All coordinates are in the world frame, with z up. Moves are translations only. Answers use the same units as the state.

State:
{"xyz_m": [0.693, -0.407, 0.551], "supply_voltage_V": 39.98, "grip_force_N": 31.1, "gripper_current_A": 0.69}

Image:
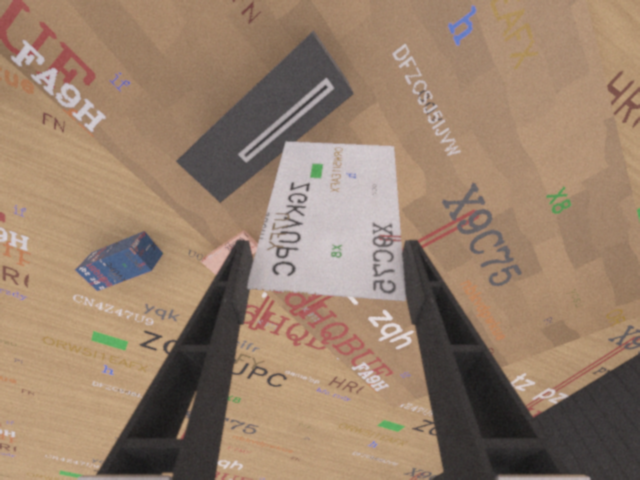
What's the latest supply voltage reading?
39.98 V
